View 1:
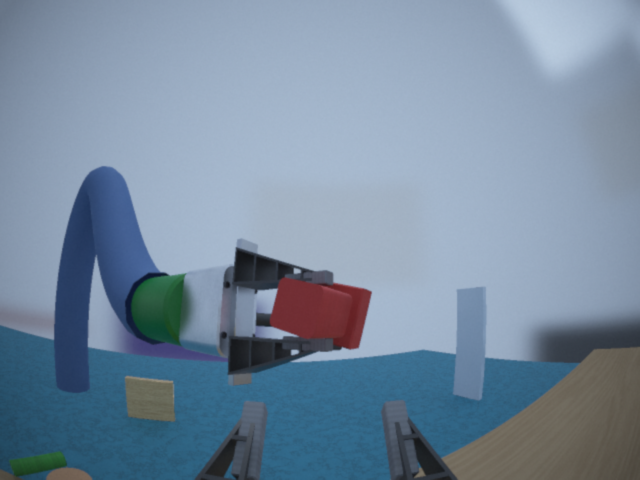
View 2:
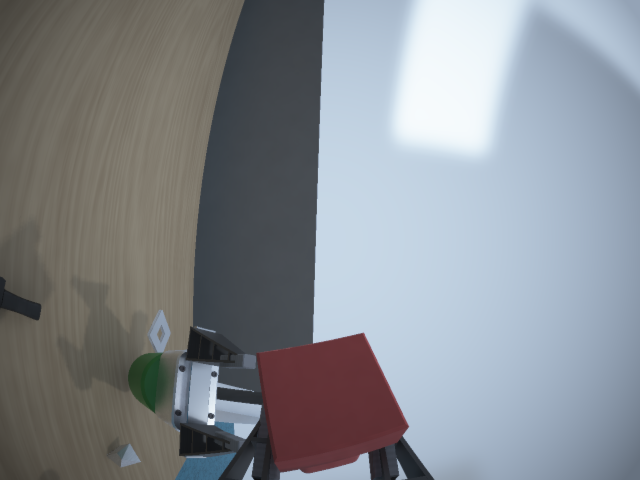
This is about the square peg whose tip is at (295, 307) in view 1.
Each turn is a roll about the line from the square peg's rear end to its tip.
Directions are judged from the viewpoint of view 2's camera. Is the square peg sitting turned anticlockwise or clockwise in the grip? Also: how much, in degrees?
14 degrees anticlockwise

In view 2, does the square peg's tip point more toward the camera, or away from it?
away
